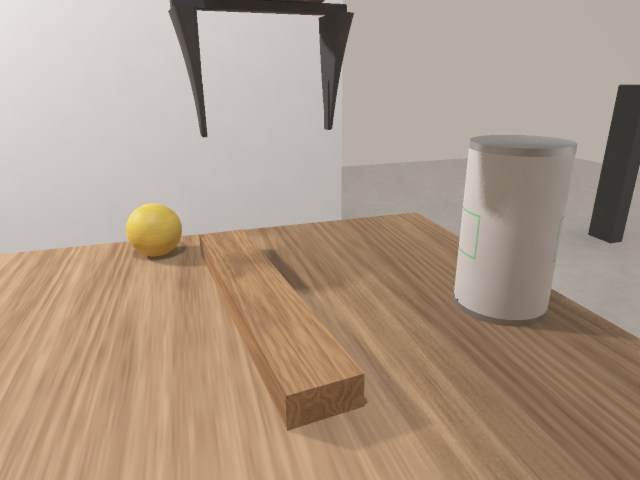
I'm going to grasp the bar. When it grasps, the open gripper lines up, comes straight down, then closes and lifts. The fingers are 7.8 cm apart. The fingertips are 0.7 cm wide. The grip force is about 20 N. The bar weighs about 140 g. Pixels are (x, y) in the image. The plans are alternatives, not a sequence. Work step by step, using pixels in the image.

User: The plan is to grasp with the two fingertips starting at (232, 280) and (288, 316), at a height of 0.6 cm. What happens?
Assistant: Way in: a finger hits the bar at (227, 264).
Answer: A finger hits the bar on the way in.

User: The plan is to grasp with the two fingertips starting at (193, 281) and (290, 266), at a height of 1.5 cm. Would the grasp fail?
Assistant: Way in: clear.
The fingers overlap it by 0.6 cm from their tips.
Width at the pads: 4.2 cm
Once gripped, the pads press on it head-on.
Weight: about 140 g
Center of mass: (257, 295), 3.3 cm horizontally from the middle of where it's gripped
The pads can hold that.
Answer: No.
